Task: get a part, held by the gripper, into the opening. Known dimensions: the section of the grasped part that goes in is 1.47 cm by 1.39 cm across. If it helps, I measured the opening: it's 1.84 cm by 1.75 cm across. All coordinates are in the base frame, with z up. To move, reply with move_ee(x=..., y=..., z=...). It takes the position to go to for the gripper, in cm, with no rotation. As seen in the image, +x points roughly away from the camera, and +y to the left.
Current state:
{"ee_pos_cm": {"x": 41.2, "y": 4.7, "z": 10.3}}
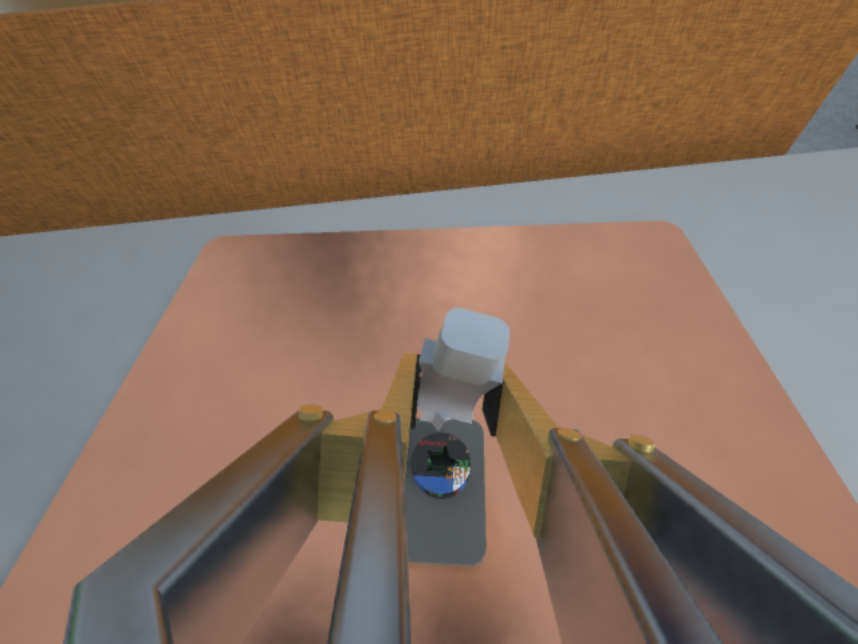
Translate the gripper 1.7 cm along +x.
move_ee(x=42.9, y=4.7, z=10.3)
